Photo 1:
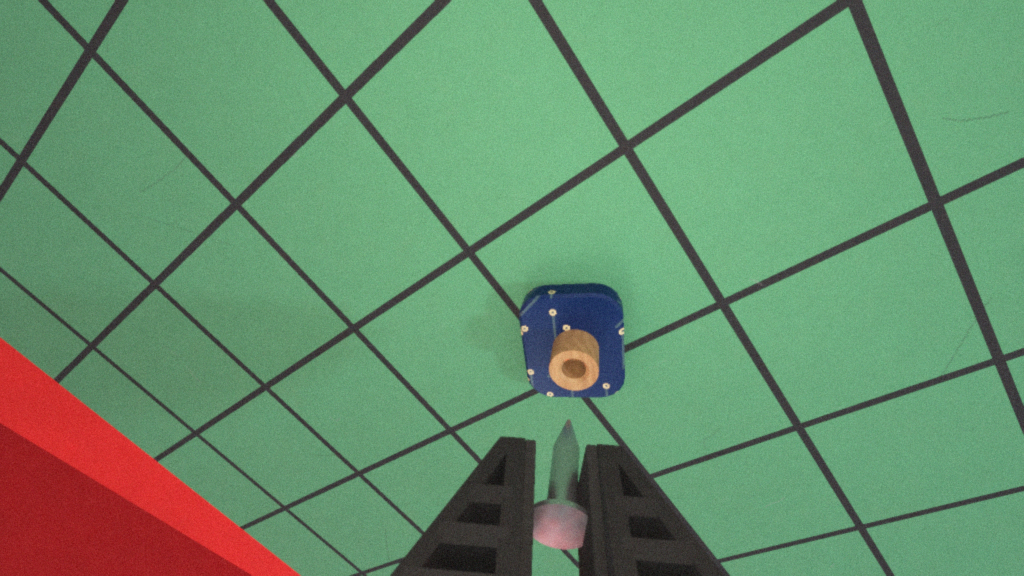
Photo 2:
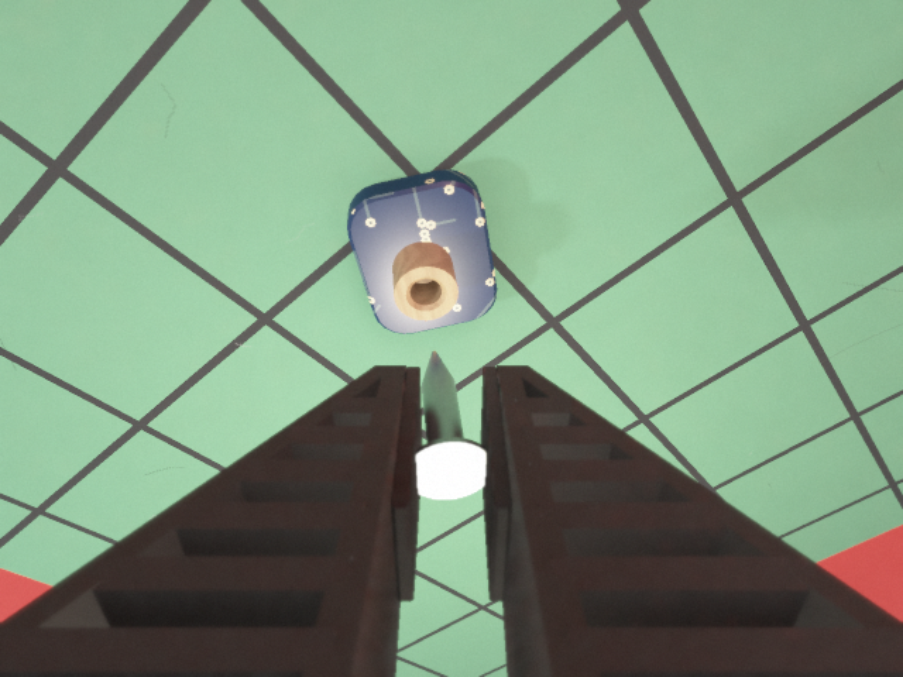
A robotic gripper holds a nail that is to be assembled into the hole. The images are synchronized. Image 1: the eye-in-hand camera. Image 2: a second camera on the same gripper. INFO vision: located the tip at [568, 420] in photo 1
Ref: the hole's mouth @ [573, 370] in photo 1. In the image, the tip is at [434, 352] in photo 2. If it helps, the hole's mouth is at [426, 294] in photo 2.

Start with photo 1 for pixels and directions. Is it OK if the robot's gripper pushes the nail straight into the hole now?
Yes. It's lined up and straight, so slide it straight in.
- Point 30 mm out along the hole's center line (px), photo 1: [565, 461]
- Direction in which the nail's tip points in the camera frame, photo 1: [0.16, -0.47, 0.87]
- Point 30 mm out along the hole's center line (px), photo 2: [440, 398]
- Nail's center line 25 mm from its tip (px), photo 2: [448, 463]
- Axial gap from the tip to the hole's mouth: 18.3 mm
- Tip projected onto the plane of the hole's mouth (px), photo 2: [426, 294]
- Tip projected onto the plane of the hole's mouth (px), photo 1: [573, 370]
